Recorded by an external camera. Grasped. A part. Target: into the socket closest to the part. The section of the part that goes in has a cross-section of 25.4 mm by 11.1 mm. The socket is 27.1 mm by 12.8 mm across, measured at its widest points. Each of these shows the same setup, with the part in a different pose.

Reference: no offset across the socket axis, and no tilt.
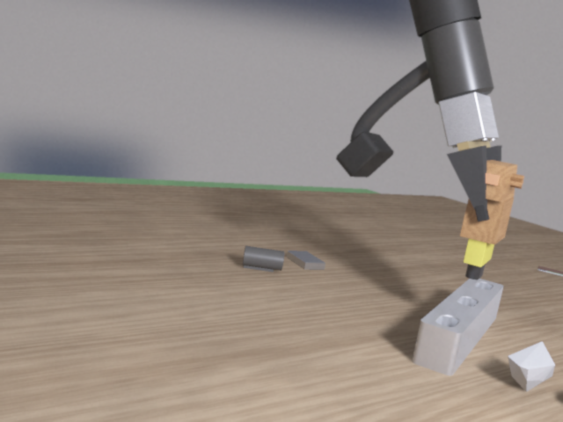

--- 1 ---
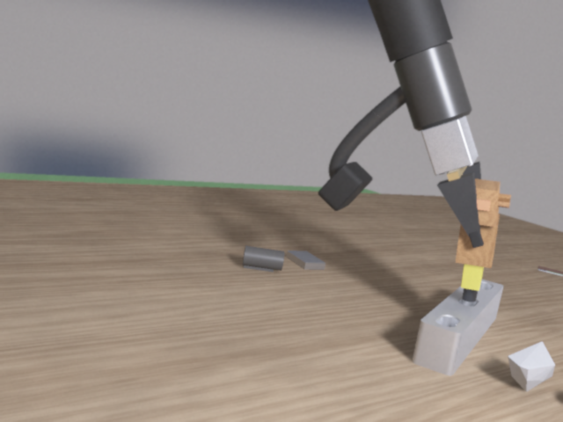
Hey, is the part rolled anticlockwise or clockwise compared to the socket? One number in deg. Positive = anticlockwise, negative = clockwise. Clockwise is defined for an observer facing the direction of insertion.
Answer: 8.5

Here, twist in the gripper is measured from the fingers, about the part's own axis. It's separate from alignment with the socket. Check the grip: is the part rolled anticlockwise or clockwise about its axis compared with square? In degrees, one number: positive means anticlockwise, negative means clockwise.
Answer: 0.0

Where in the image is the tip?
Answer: (469, 297)

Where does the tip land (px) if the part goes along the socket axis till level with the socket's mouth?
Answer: (468, 302)

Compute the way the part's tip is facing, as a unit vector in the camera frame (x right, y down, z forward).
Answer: [-0.07, 0.97, 0.23]

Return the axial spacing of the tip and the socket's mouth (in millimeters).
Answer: 4 mm

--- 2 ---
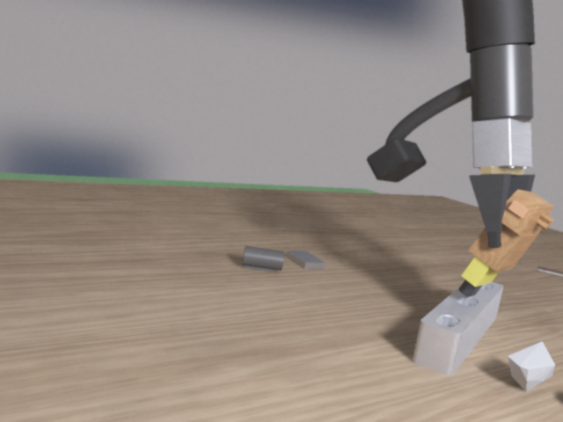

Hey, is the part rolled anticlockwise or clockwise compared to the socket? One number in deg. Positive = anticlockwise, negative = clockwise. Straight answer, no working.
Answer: -8.3

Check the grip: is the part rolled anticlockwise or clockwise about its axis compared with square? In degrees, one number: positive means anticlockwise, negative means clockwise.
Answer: -0.5

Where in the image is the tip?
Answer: (466, 292)

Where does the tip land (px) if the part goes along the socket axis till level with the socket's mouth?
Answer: (464, 300)

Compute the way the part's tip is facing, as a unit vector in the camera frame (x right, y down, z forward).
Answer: [-0.49, 0.82, 0.31]

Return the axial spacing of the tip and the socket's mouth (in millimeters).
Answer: 7 mm

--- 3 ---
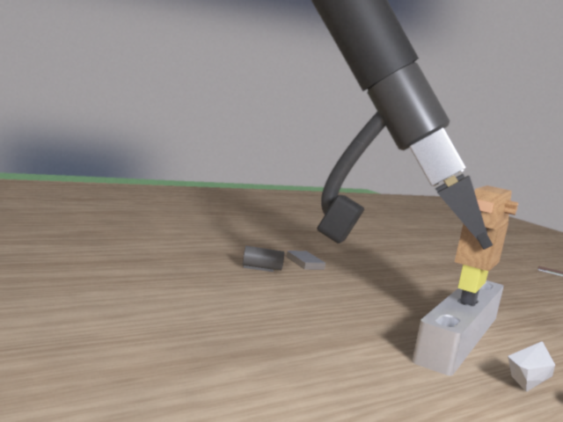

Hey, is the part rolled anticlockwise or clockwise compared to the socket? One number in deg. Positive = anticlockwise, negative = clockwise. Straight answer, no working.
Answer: 0.0

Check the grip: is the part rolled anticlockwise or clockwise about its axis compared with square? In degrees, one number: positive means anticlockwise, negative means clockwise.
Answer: -15.6

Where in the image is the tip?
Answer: (468, 300)

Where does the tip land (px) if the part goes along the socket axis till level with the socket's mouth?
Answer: (468, 301)

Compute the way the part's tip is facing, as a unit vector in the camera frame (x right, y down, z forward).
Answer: [-0.16, 0.97, 0.19]

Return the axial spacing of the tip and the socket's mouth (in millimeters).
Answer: 0 mm
